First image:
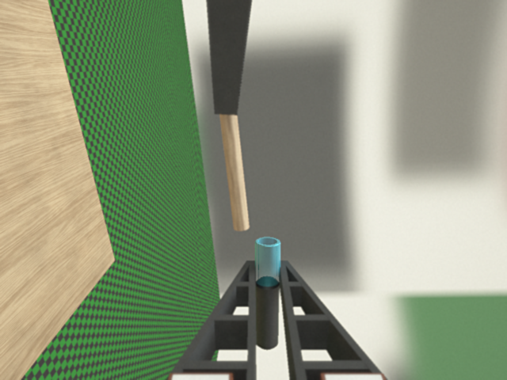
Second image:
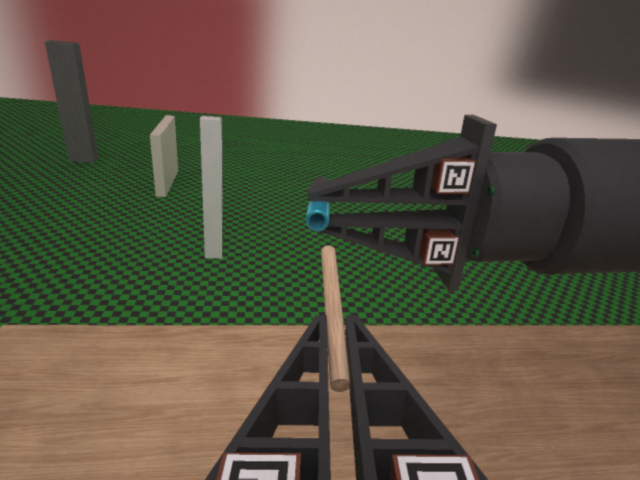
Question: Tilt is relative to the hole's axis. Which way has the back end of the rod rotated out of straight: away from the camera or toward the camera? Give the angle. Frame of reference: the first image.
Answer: Toward the camera, 5°
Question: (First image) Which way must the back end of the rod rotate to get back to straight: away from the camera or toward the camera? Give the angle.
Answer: Away from the camera, 5°
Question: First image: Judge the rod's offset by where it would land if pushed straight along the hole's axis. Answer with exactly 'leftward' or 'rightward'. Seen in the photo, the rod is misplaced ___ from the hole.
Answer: leftward
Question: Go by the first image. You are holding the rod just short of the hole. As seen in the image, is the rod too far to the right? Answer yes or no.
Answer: No
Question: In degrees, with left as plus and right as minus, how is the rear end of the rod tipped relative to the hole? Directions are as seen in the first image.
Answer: +6°
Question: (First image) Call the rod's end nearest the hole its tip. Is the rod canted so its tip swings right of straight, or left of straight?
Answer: Right
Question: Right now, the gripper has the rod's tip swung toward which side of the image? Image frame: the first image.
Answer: Right
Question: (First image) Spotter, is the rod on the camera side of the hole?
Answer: Yes
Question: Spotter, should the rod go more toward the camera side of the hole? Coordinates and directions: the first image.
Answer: No
